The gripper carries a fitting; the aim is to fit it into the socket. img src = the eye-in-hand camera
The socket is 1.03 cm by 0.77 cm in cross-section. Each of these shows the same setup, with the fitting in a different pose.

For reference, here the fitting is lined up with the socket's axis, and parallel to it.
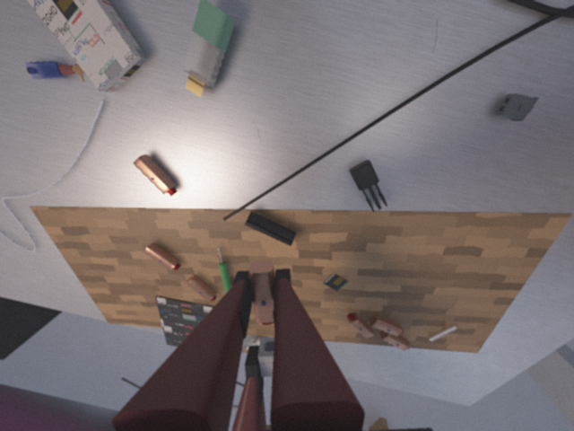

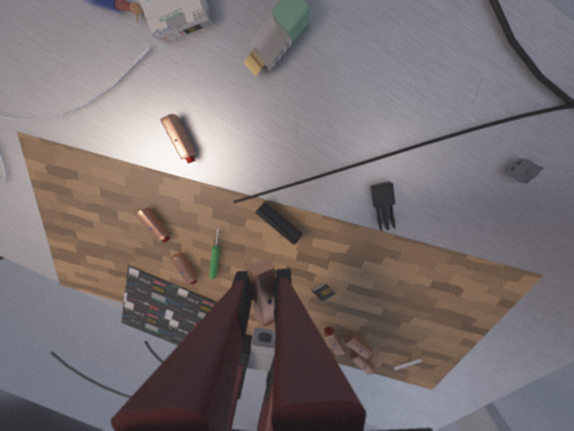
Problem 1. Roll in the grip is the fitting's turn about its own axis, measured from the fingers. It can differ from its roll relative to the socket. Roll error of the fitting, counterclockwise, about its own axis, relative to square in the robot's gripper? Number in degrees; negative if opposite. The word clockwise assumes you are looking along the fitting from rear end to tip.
31.4
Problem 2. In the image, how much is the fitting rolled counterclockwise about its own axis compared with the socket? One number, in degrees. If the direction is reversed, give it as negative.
31.4
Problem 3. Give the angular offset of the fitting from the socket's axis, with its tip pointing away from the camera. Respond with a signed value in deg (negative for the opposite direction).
5.1
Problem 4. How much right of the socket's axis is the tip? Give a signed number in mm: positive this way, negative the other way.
-1.1
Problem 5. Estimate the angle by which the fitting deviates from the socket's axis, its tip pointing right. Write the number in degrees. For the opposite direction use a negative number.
15.2
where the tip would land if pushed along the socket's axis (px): (263, 335)

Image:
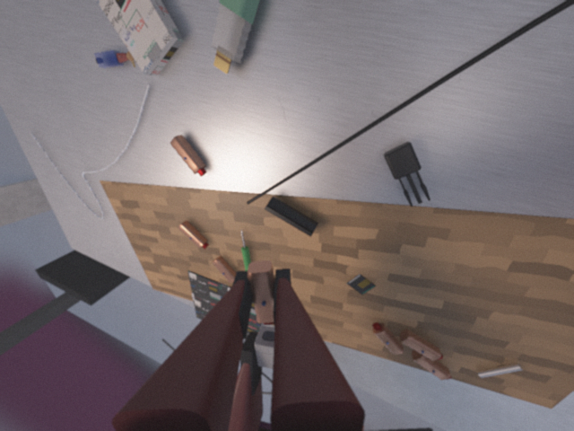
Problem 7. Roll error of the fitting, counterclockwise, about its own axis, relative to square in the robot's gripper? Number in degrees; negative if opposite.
0.0
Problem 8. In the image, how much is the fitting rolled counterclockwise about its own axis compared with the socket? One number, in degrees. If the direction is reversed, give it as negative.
13.4
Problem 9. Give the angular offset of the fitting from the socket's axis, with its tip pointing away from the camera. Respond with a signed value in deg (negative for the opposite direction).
-0.9
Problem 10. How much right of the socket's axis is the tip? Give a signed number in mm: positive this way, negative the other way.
1.3
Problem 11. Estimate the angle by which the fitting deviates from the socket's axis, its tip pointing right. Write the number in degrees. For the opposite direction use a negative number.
2.4
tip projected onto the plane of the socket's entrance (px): (270, 331)

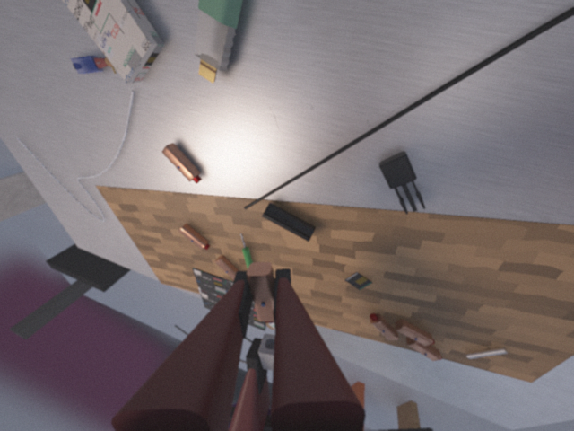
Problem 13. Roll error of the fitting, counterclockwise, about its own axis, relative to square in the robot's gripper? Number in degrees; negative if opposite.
-5.0
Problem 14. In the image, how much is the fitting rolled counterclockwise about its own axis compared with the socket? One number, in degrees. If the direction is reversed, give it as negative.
7.9
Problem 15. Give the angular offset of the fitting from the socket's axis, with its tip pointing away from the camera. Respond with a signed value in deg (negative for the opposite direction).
-2.2
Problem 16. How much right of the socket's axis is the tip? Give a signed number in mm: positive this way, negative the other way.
2.8
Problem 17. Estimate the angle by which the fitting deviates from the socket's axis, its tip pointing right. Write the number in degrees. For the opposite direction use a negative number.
0.3
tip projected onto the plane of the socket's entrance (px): (274, 340)

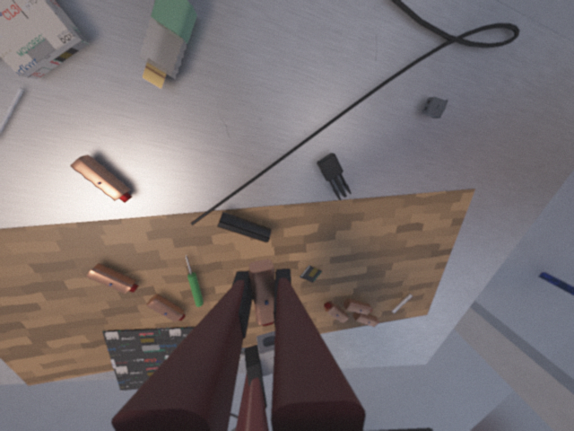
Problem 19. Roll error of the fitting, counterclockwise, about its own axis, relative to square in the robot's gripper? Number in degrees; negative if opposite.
15.4
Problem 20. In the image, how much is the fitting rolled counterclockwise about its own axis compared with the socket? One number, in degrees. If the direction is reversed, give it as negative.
0.0
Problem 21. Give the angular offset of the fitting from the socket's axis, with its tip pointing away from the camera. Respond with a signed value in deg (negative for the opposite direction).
-0.1
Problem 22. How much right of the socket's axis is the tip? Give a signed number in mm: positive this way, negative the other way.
0.4
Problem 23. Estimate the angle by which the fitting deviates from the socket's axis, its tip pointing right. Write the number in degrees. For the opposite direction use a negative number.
-0.4
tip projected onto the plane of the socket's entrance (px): (270, 340)

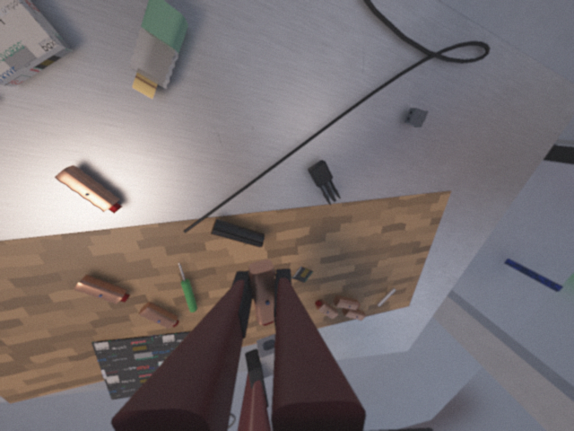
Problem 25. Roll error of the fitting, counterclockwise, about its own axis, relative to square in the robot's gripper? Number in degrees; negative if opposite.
19.6
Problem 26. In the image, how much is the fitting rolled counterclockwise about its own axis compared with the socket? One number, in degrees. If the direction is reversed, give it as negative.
0.0
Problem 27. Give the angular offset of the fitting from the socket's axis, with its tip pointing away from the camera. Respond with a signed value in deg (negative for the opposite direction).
0.0
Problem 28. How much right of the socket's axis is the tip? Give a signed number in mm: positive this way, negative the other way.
1.2
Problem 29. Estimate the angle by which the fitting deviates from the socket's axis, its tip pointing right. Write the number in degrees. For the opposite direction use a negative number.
0.0
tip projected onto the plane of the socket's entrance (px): (271, 347)

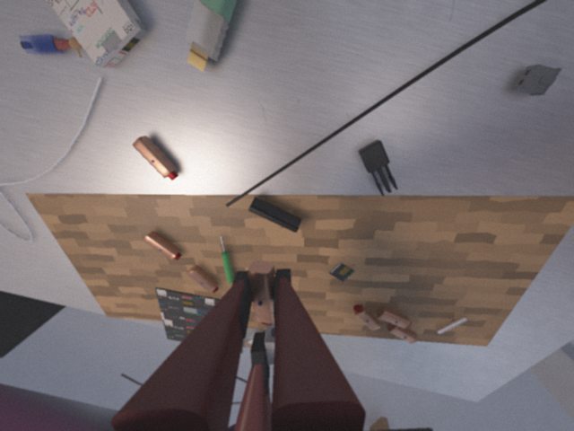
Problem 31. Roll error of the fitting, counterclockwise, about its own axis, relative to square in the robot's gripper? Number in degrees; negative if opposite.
-16.8
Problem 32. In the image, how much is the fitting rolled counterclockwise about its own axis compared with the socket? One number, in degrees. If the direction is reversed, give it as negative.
-16.8
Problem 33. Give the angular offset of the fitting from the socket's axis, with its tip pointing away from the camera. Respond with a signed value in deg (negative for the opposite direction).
0.0
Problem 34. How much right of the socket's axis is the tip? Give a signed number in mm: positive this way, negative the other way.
-6.2
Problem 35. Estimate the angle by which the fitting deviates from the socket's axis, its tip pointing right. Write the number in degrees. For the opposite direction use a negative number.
0.0
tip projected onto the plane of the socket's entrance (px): (268, 330)

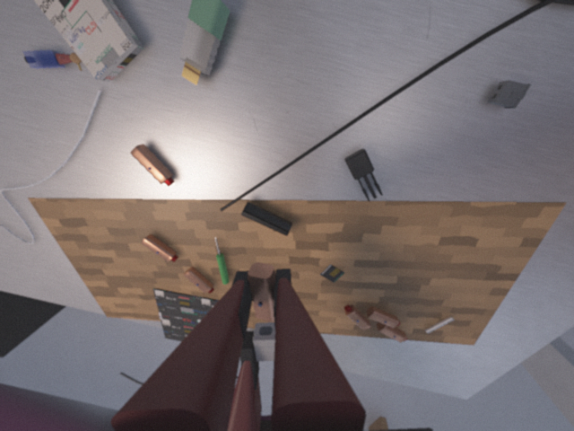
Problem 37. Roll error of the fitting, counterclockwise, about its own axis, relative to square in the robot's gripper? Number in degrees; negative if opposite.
-18.3
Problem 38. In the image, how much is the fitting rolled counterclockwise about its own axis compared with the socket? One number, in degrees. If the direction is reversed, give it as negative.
-18.3
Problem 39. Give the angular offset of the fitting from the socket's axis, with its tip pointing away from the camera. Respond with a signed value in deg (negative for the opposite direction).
7.1
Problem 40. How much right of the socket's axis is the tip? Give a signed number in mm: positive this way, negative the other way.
2.9
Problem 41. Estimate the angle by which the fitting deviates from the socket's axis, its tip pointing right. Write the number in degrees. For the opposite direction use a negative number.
1.0
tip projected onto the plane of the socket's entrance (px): (269, 332)
